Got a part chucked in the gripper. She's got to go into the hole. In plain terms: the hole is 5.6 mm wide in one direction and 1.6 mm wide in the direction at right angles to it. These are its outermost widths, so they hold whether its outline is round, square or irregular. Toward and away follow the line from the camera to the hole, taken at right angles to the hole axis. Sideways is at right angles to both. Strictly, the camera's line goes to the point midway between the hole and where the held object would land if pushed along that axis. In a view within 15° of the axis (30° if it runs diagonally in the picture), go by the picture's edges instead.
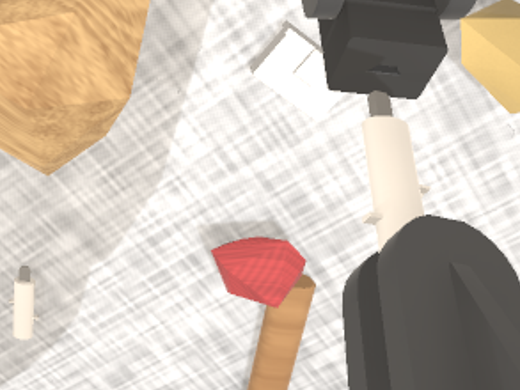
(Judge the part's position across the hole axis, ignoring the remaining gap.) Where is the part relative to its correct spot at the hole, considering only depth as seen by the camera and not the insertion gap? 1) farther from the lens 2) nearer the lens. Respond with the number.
1
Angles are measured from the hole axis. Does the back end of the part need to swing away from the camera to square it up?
No
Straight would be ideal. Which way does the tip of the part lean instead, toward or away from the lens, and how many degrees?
Toward the lens, 2.9°
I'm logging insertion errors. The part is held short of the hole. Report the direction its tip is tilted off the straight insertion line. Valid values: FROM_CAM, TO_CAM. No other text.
TO_CAM
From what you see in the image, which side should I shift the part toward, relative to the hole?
The right
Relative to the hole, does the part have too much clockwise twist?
Yes.
